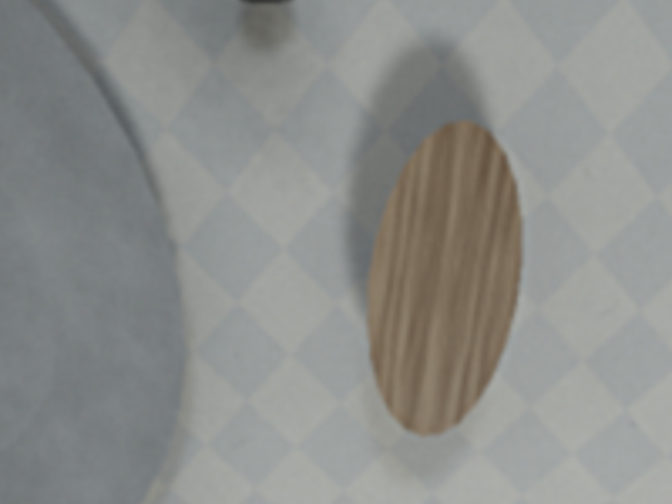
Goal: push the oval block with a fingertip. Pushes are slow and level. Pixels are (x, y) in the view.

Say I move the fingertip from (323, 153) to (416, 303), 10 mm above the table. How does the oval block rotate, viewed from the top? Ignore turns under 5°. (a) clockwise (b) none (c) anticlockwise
c

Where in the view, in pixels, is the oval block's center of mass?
(443, 284)
